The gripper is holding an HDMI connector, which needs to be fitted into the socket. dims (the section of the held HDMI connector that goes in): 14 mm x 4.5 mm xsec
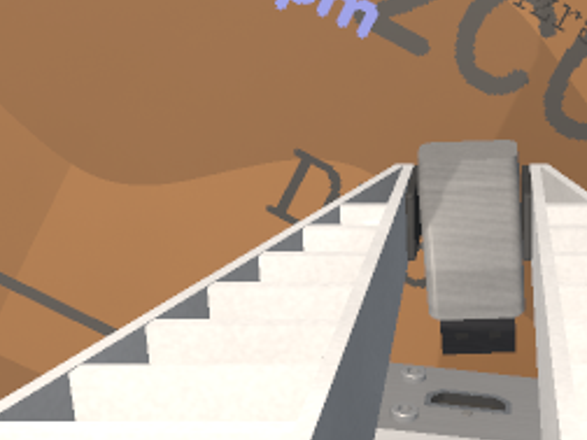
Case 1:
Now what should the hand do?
Tilt the HDMI connector's back end 8 degrees to the right and 10 degrees further from the camera, pivoting on its tip. Move the HDMI connector 1.0 mm to the left and 1.3 mm nearer to the camera. Then push it straight in.
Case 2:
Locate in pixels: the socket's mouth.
(468, 400)
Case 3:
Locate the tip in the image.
(479, 347)
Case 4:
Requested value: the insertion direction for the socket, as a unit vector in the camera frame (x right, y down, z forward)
[-0.11, 0.95, 0.28]
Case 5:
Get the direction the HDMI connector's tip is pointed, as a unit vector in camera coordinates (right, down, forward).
[0.04, 0.90, 0.44]
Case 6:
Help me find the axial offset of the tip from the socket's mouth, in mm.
10.8
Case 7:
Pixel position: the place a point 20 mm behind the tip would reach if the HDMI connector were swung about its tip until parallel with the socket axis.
(490, 249)
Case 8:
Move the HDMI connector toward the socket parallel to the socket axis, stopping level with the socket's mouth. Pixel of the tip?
(474, 398)
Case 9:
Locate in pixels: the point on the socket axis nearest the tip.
(474, 349)
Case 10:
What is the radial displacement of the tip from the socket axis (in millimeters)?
1.6
